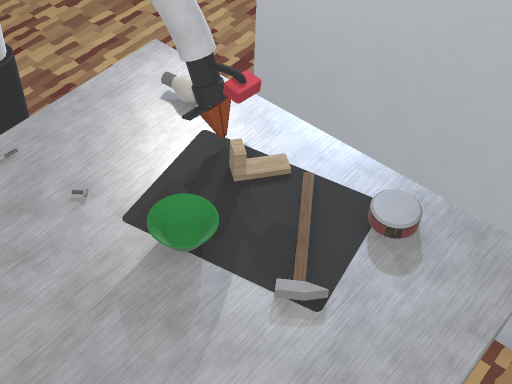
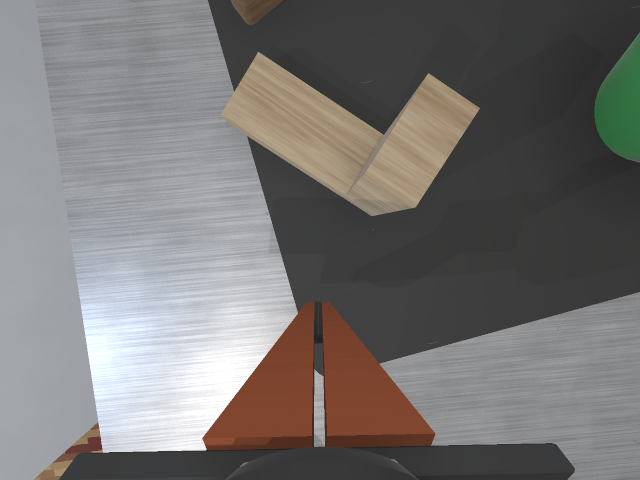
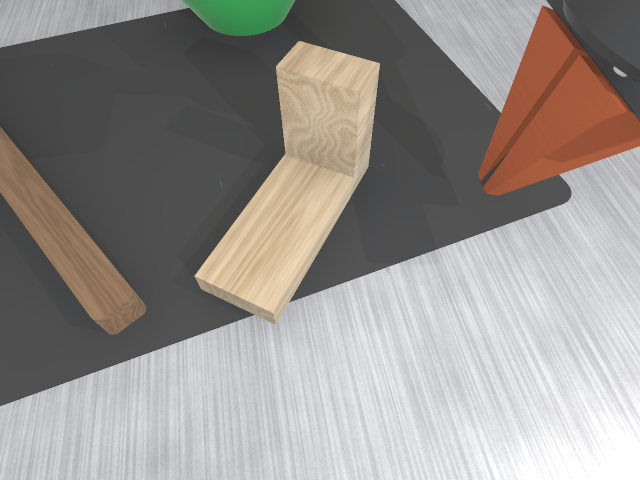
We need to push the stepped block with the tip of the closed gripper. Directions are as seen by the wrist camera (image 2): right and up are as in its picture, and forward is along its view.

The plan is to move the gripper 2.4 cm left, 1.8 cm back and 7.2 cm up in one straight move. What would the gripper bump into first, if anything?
Nothing

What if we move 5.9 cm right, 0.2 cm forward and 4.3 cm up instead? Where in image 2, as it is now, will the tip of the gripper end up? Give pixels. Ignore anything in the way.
(423, 229)

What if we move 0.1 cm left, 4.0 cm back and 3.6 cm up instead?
(314, 242)

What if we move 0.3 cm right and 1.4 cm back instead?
(324, 312)

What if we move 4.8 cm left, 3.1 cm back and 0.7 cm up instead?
(203, 309)
